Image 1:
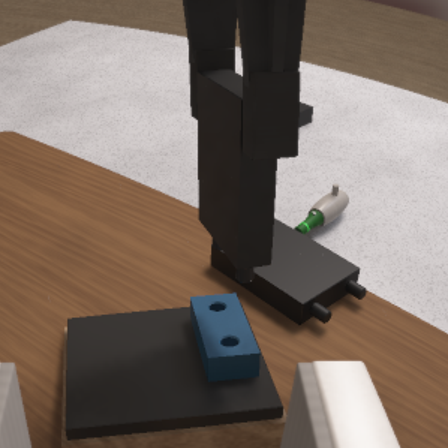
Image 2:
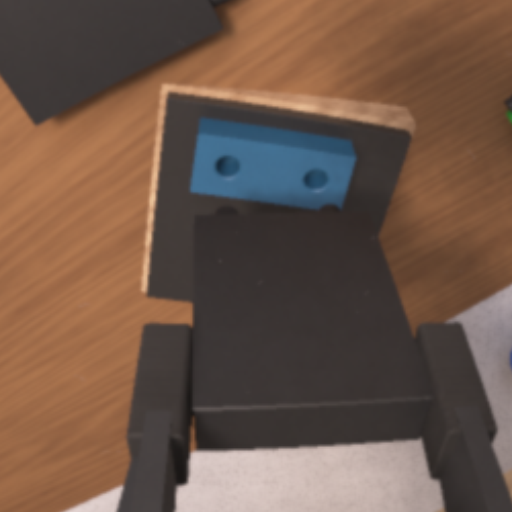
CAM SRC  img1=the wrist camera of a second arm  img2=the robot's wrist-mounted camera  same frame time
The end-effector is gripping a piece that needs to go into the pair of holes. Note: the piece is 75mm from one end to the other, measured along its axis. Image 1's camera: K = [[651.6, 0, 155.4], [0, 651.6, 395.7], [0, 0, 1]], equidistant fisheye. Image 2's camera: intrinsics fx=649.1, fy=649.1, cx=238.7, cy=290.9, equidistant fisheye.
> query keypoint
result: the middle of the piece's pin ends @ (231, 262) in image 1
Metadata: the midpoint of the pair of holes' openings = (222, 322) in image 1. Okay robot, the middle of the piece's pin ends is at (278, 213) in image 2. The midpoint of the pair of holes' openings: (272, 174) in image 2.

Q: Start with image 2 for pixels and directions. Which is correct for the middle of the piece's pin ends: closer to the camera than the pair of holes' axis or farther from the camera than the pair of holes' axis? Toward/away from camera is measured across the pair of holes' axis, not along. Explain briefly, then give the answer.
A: Image 2: tip at (278, 213), pair of holes at (272, 174)
Image 1: tip at (231, 262), pair of holes at (222, 322)
Let g be the gap along the axis, d the offset away from image 2's camera, and s the offset to the right in image 2
s ≈ 0.7 mm
In image 2 it looks 11.1 mm out along the axis: 0.5 g + 0.87 d = 11.1
In image 1 it looks 24.8 mm out along the axis: 0.85 g - 0.23 d - 0.47 s = 24.8
Solving: g = 28.6 mm, d = -3.7 mm
Answer: Closer

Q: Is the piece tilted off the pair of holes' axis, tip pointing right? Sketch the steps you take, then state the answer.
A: Tip at (278, 213)
50 mm back along its center line: (299, 338)
If it were straight, that would be at (288, 339)
The difference has a component of 10.7 px right
At about 4.56 px/mm, that's 10.7 / 4.56 = 2.3 mm
Its rear end leans asin(2.3 / 50) = 3° that way, so its tip points left
Answer: No

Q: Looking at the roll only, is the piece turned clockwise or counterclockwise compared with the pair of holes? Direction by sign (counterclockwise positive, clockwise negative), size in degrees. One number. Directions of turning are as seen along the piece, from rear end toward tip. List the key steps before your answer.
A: Across its tip, its midline runs from (214, 215) to (340, 212)
Matched to the pair of holes, that would run from (215, 206) to (338, 220)
So it's rolled about 9° counterclockwise
Answer: +9
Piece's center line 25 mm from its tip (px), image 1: (233, 206)
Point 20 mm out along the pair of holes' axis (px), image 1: (223, 281)
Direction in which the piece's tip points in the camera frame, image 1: [0.04, 0.76, 0.65]
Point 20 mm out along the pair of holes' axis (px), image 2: (275, 208)
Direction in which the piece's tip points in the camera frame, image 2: [-0.05, -0.64, 0.77]
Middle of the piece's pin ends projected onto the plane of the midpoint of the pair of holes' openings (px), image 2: (273, 164)
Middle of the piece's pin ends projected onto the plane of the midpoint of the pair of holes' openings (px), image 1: (231, 321)

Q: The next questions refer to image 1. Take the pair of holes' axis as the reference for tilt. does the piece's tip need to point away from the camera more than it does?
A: no

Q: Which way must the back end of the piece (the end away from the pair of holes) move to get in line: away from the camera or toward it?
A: Away from the camera
